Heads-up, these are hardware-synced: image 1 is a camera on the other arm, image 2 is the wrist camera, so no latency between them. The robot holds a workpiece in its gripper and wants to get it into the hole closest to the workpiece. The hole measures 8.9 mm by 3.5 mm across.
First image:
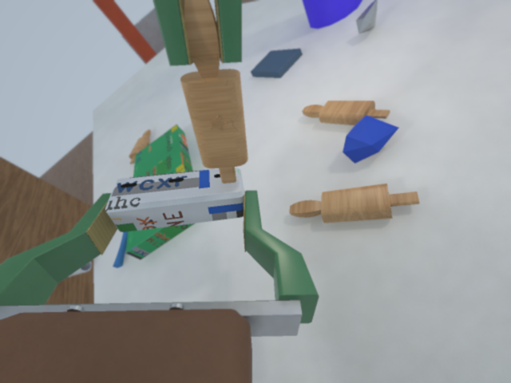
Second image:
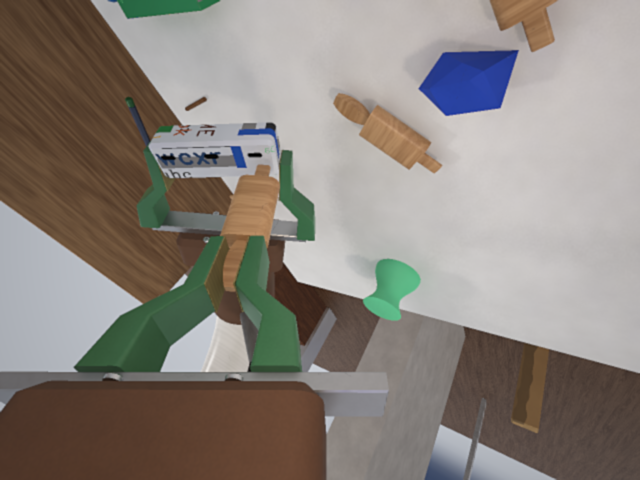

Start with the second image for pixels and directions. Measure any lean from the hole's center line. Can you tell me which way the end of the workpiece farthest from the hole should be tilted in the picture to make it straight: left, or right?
Right
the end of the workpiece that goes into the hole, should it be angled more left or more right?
left
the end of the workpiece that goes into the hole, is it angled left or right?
right
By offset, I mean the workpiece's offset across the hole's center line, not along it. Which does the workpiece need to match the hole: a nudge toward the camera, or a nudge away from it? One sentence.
It needs a nudge toward the camera.
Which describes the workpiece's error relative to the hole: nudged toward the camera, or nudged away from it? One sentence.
It's nudged away from the camera.
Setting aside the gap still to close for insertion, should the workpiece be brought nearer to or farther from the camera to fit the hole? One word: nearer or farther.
nearer
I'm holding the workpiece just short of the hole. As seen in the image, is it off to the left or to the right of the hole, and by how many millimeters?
To the right, 7 mm
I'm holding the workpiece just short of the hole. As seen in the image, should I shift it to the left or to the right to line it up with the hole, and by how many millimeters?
To the left, 7 mm
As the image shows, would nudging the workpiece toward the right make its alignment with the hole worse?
Yes
